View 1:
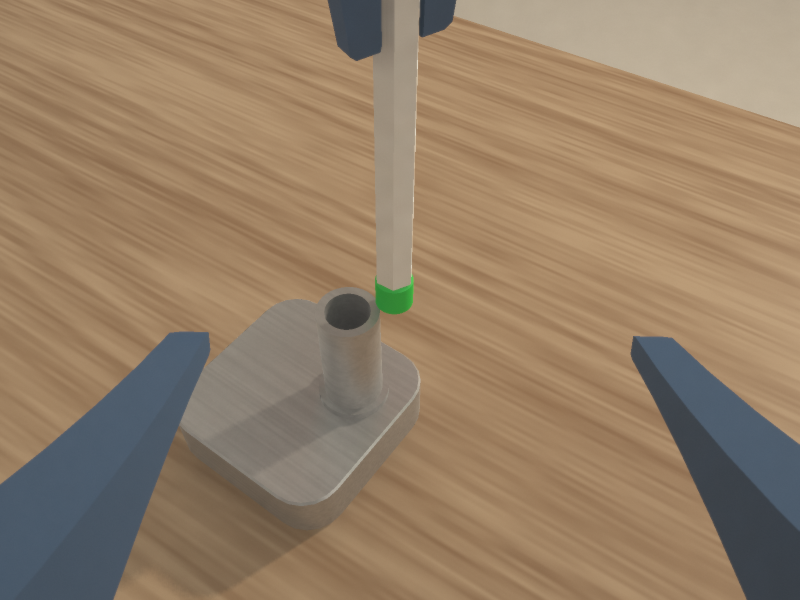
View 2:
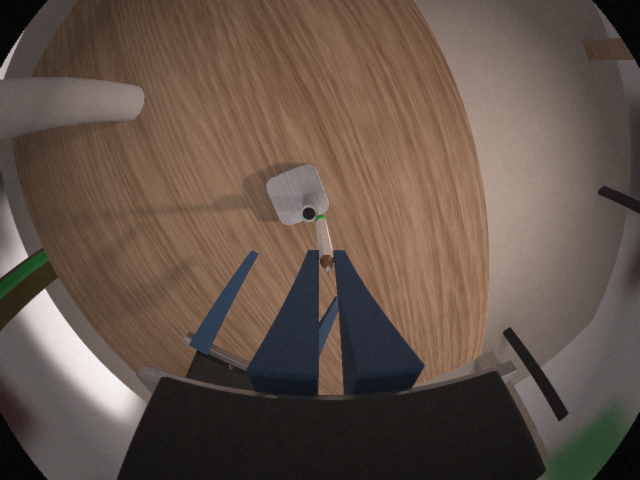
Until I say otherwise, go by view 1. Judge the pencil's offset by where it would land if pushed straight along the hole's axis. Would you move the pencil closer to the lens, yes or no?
Yes
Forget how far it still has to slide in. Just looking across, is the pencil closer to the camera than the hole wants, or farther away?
farther away
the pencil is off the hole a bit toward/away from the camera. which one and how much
away, 1.0 mm
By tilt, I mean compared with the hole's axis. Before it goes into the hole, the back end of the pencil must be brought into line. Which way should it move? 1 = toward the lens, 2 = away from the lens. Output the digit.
1
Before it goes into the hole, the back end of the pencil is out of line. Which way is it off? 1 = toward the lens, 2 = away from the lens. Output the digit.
2
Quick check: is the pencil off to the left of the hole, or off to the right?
It's off to the right.
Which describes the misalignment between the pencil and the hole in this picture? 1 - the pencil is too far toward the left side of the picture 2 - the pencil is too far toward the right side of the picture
2
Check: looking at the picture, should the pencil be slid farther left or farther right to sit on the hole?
Farther left
